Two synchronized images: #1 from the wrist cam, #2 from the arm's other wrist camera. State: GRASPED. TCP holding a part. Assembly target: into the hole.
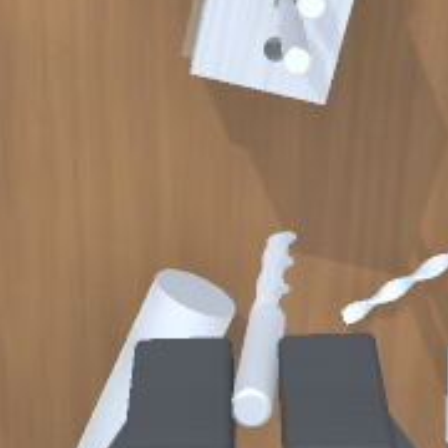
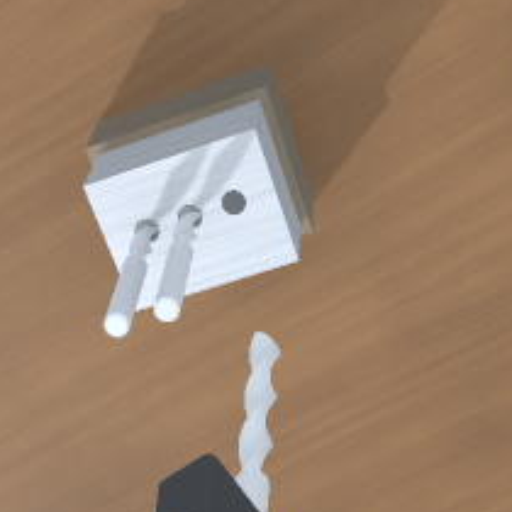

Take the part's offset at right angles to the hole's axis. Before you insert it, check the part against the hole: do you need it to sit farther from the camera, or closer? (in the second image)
Farther

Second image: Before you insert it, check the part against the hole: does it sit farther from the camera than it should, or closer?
Closer

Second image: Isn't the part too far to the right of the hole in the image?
Yes

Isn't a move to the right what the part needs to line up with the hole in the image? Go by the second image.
No

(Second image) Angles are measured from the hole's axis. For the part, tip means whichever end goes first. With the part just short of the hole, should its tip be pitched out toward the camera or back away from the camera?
Back away from the camera

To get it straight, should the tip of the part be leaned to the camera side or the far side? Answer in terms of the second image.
Lean it 6.6° to the far side.

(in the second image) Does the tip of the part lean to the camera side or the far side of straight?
It leans to the camera side, by 6.6°.
